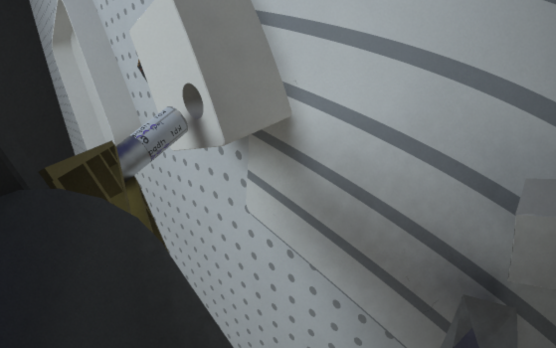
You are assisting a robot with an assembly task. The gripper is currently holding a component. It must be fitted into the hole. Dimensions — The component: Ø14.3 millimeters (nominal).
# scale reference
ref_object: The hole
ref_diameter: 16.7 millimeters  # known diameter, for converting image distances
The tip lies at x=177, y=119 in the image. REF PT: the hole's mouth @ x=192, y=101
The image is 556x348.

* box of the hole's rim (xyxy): [182, 83, 203, 119]
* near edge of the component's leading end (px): x=184, y=116
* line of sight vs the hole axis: 61°
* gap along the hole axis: 8 mm
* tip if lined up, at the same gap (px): x=176, y=106
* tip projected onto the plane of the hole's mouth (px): x=192, y=113
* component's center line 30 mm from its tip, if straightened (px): x=115, y=141
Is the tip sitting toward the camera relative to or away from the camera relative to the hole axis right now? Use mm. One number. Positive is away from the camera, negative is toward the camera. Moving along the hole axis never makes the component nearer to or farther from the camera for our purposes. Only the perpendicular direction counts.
4
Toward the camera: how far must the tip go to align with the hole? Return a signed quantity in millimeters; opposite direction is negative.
4
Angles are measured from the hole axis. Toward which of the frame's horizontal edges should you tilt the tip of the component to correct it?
Toward the bottom edge
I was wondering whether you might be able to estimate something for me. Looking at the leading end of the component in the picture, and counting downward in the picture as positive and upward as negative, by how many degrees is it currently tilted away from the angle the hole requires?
-17°
